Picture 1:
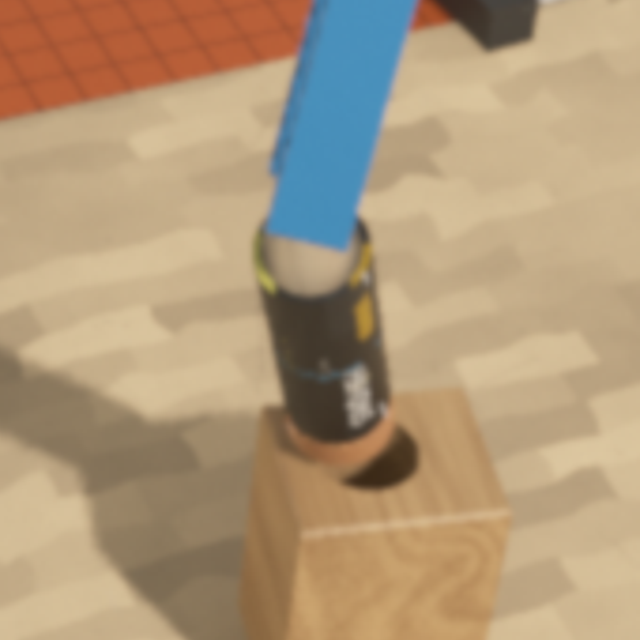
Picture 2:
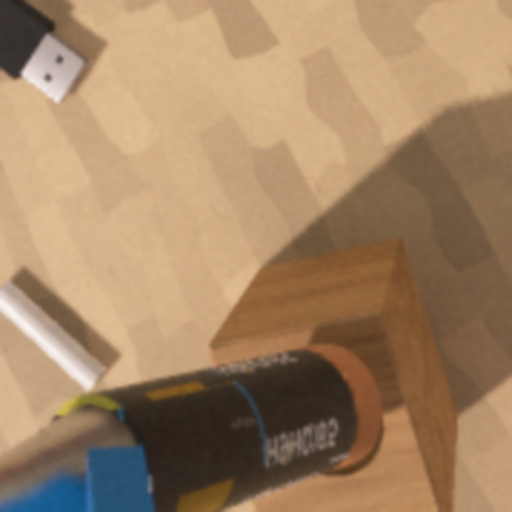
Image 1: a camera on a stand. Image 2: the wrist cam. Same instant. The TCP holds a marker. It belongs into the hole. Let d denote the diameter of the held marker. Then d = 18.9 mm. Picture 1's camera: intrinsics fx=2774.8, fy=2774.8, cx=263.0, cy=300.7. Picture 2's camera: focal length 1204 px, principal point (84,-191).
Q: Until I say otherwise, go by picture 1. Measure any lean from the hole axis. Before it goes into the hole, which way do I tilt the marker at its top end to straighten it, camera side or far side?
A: Far side
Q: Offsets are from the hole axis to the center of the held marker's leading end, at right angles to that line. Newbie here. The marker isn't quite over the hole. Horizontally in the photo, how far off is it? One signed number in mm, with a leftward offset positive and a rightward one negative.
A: +5.2 mm
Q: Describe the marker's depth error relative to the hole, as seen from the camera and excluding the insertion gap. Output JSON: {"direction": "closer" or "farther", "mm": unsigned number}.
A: {"direction": "farther", "mm": 1.7}
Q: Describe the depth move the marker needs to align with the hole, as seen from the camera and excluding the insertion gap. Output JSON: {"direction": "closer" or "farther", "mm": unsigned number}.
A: {"direction": "closer", "mm": 1.7}
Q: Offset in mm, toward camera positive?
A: -1.7 mm
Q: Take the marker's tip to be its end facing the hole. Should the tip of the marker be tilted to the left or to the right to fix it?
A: The tip should be tilted to the left.
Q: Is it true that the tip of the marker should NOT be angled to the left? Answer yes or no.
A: no
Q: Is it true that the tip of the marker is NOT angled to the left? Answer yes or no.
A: yes
